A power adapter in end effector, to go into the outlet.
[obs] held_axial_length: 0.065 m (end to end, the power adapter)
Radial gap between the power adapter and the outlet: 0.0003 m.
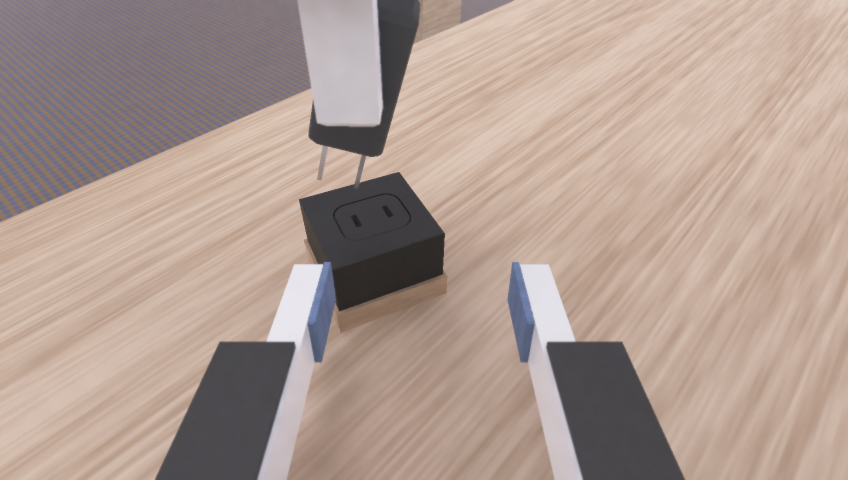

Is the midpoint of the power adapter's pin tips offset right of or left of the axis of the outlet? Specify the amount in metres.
0.0105 m left
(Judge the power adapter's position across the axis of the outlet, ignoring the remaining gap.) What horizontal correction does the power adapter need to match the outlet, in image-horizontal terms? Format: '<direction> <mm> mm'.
right 10.5 mm
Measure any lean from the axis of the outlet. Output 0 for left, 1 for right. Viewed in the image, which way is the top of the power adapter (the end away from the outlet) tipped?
1
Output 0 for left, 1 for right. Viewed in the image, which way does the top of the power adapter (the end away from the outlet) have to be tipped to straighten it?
0
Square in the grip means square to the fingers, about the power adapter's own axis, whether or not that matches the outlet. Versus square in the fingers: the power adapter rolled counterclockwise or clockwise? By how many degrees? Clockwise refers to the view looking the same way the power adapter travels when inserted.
0°
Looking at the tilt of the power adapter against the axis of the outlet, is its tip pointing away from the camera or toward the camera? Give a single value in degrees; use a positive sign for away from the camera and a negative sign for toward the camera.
7
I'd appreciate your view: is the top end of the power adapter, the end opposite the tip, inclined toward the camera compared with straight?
Yes
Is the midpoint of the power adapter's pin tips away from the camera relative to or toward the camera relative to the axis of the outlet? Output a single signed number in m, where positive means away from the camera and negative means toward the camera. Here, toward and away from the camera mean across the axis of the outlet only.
-0.0008
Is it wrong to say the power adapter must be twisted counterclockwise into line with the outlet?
No
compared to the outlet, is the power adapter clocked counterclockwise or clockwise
clockwise
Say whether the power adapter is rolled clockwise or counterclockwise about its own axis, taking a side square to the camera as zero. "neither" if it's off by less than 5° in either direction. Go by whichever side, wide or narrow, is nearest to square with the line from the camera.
neither
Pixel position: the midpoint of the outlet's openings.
(372, 215)
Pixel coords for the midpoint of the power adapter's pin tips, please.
(338, 179)
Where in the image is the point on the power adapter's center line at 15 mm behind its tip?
(345, 145)
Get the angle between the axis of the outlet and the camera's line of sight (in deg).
49
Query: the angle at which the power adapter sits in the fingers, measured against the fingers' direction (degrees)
16
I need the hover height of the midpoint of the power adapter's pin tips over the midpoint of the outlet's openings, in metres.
0.0192
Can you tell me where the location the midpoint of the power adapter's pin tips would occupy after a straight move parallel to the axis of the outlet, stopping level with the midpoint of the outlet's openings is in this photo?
(344, 220)
